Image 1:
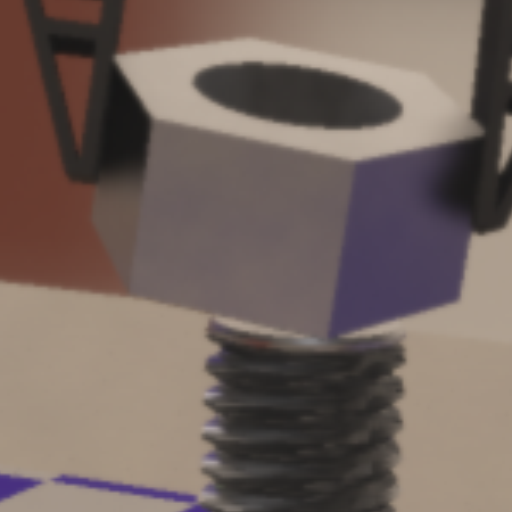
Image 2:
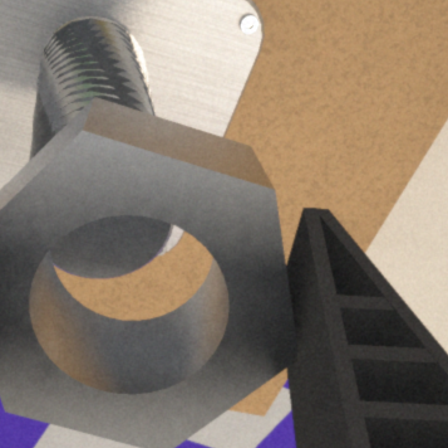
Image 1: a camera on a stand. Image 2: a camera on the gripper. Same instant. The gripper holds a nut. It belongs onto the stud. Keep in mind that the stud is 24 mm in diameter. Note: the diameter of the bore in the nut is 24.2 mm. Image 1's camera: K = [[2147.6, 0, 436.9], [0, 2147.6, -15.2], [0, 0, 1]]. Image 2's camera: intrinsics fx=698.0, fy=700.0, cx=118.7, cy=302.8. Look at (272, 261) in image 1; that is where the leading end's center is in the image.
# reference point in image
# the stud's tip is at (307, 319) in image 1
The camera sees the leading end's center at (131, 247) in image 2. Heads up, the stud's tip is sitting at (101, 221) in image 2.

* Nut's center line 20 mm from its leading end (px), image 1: (297, 97)
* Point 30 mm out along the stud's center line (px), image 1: (319, 60)
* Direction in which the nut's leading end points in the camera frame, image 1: [-0.16, 0.96, 0.22]
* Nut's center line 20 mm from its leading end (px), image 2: (128, 308)
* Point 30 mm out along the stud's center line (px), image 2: (109, 353)
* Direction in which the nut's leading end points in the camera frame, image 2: [0.03, -0.44, 0.90]
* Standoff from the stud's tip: 6.5 mm
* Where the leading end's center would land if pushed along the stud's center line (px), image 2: (129, 224)
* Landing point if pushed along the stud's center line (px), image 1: (269, 317)

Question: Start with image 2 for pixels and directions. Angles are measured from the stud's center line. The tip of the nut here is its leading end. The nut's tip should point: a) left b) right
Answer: a

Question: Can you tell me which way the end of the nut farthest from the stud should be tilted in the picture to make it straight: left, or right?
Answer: Right

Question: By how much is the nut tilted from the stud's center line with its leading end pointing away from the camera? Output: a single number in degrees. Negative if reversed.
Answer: +12.5

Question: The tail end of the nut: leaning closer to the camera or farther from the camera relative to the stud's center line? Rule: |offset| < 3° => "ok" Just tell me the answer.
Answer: Closer

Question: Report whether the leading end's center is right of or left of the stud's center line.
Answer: Right

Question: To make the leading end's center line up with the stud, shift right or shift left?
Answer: Left

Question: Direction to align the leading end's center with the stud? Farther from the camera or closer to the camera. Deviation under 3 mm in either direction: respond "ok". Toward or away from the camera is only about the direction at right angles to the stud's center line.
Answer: ok

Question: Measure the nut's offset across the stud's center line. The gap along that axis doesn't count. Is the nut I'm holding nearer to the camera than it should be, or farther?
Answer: It's farther than it should be.

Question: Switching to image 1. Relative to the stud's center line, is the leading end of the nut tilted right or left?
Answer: Left

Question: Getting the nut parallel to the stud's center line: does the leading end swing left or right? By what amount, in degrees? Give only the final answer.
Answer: Right, 5.8°

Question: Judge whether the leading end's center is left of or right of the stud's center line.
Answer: Left
